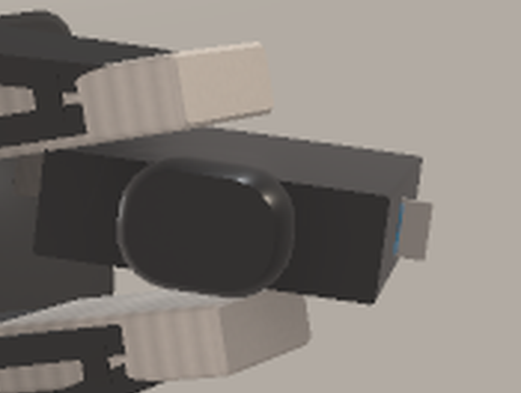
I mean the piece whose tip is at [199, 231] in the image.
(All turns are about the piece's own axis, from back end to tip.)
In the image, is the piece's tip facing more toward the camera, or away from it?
toward
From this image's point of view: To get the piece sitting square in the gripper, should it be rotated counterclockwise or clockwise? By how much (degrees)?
counterclockwise, 17 deg
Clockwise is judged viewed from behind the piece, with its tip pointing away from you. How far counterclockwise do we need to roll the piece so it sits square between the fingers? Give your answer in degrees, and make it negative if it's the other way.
-17
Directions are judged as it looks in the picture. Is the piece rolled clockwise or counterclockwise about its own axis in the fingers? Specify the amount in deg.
clockwise, 17 deg
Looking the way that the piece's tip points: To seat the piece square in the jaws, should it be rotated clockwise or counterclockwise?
clockwise
